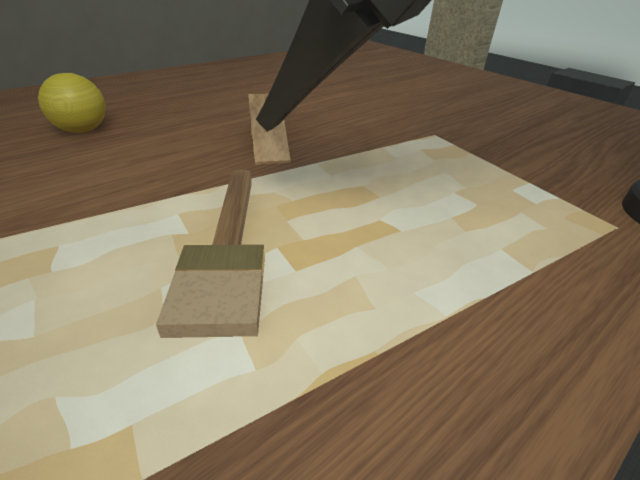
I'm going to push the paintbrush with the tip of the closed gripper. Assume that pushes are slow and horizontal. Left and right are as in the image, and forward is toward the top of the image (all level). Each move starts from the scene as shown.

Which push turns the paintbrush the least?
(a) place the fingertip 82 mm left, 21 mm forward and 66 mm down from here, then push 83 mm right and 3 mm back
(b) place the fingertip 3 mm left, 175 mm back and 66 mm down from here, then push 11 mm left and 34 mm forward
(b)

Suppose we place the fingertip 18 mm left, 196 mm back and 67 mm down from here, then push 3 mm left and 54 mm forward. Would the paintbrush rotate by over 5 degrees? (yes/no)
no

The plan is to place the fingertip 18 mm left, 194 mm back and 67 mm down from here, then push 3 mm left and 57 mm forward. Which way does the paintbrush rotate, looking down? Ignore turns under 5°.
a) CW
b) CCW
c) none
c
